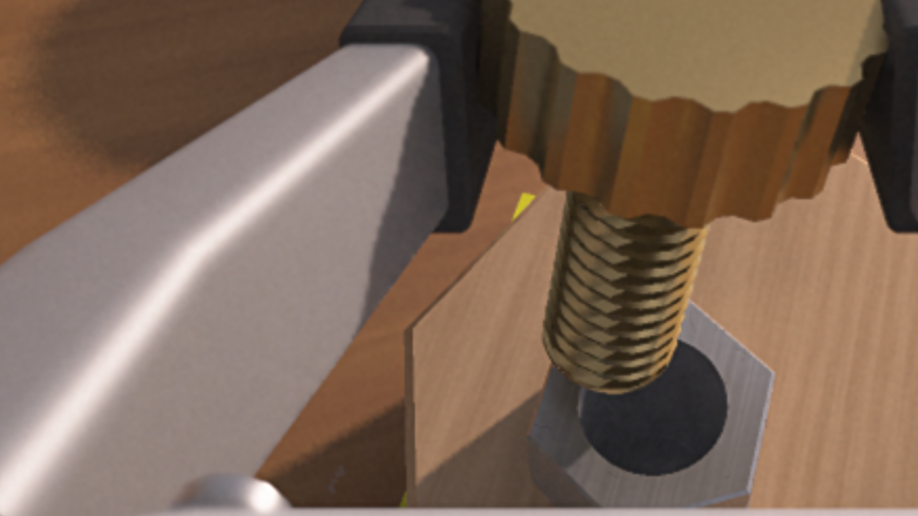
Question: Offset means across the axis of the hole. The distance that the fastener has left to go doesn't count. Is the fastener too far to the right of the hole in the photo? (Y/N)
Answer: N
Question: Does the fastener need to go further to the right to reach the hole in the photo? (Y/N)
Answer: Y
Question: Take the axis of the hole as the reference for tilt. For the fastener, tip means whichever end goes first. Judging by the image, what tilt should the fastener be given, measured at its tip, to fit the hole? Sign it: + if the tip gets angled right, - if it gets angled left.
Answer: 9°
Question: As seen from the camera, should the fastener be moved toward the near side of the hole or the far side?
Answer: near
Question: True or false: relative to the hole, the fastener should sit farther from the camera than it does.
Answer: False
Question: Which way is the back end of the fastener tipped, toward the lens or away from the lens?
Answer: Away from the lens
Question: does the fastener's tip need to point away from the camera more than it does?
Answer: yes
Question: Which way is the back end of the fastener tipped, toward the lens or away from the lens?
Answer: Away from the lens
